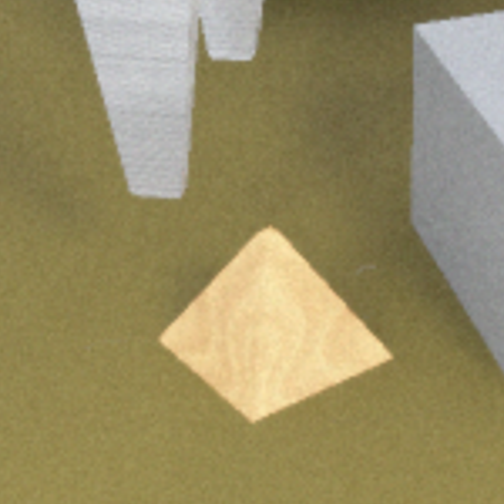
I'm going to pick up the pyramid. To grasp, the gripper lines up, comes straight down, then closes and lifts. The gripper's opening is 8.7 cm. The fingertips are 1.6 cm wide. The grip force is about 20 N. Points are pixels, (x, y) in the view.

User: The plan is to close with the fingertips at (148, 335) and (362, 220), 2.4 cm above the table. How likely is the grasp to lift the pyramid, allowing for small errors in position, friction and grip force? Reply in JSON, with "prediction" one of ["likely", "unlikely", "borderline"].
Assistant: {"prediction": "borderline"}
